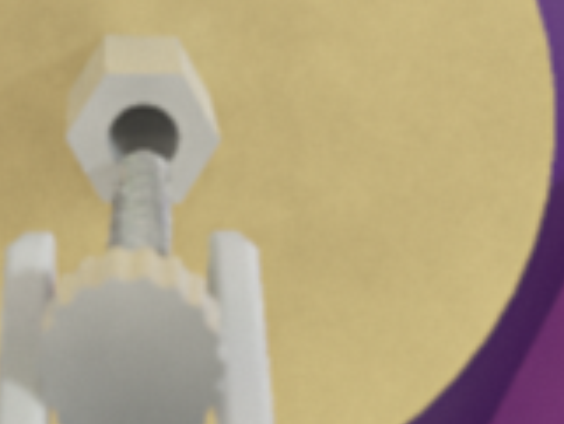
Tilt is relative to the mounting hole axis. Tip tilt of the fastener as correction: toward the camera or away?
As correction, the tip should be tilted 3° toward the camera.
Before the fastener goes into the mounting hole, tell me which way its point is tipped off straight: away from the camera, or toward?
Away
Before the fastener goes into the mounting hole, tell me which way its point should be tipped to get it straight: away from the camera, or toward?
Toward
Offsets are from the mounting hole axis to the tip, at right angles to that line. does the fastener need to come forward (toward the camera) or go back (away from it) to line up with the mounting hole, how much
forward, 3 mm
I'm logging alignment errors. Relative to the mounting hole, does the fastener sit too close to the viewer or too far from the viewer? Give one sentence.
It sits too far from the viewer.
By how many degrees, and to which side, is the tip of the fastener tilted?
3° to the right
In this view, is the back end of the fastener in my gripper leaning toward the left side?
Yes
